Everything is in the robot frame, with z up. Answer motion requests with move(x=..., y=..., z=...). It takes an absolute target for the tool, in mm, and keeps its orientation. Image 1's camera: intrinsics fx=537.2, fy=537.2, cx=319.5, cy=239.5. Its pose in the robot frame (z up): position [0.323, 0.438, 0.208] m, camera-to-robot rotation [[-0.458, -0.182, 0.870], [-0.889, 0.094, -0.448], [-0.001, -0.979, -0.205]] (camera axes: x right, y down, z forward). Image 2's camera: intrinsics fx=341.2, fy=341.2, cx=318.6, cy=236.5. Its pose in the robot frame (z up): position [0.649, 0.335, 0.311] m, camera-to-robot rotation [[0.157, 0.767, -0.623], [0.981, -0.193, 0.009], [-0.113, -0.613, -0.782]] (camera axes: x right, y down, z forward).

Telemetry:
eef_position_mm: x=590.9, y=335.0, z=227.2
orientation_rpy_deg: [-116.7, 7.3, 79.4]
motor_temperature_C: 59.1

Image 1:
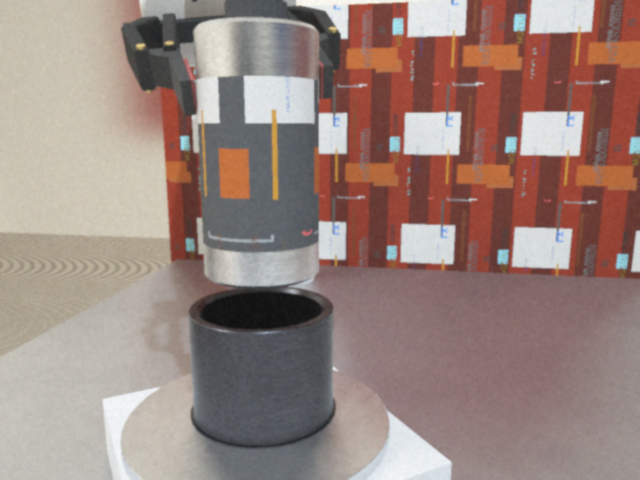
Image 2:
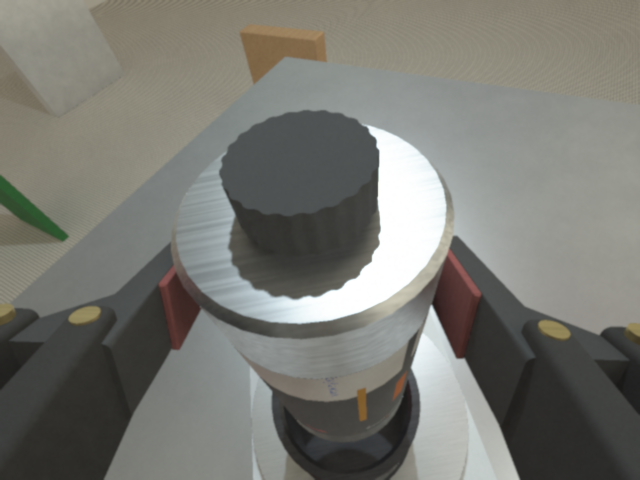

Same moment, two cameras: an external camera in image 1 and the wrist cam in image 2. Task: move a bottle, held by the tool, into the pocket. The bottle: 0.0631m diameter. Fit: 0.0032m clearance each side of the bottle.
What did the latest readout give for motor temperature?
59.1 C
